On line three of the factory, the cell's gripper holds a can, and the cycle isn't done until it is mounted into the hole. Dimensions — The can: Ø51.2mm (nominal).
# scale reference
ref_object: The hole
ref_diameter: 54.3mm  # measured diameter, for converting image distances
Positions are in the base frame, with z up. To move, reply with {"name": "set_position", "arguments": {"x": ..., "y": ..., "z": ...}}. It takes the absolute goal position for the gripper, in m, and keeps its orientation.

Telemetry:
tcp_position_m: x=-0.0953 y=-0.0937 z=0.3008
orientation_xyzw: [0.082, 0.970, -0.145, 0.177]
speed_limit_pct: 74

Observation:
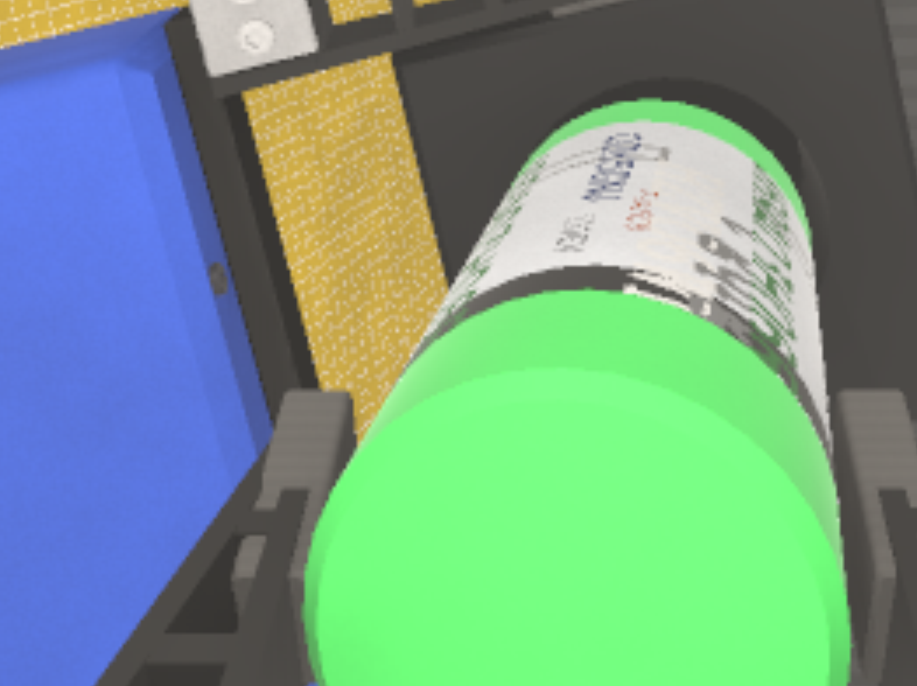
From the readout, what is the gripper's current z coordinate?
0.3008 m
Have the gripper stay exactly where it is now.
{"name": "set_position", "arguments": {"x": -0.0953, "y": -0.0937, "z": 0.3008}}
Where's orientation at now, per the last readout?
[0.082, 0.970, -0.145, 0.177]
